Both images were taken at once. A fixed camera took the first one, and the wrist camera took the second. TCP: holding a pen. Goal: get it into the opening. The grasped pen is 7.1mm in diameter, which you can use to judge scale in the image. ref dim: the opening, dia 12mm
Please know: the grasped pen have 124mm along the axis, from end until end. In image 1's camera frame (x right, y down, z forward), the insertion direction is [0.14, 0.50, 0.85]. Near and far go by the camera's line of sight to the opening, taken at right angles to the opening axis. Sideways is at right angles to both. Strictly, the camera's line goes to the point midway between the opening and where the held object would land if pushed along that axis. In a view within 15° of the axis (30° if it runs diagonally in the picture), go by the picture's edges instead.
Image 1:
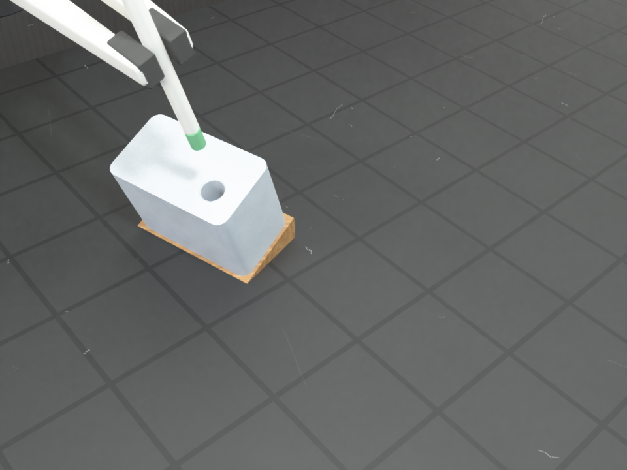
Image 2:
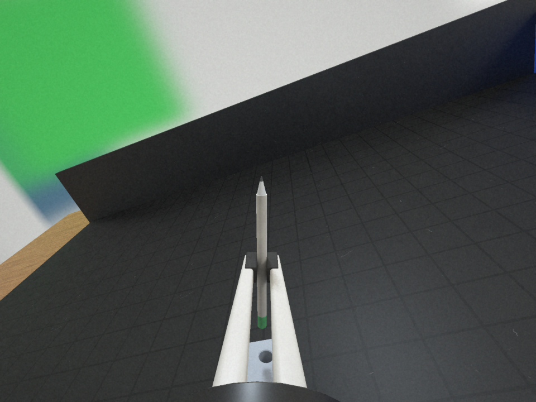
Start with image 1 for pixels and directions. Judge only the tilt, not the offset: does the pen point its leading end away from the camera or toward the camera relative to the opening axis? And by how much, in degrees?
0°
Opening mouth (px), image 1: (212, 190)
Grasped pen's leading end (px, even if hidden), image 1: (199, 145)
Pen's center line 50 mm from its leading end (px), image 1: (162, 66)
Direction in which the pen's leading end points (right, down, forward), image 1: [0.14, 0.50, 0.85]
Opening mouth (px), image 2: (266, 356)
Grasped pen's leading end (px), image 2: (262, 326)
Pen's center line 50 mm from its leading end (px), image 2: (261, 273)
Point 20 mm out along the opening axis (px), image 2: (266, 338)
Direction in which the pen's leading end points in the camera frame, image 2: [0.00, 0.93, 0.36]
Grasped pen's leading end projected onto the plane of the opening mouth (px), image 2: (262, 355)
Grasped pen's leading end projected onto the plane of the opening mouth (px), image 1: (217, 186)
